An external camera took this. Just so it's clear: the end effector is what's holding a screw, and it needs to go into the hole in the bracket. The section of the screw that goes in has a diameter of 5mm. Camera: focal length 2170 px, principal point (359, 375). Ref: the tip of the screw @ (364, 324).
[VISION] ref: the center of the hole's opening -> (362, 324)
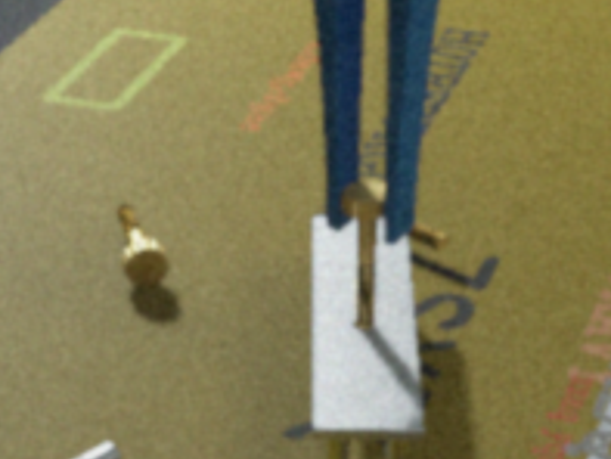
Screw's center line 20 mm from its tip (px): (366, 248)
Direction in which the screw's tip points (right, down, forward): [-0.02, 0.86, 0.51]
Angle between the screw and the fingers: 0 deg
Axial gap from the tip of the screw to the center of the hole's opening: 0.2 mm
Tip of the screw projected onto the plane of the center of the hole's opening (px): (364, 324)

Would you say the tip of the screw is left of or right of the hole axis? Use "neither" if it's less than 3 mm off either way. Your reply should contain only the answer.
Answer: neither
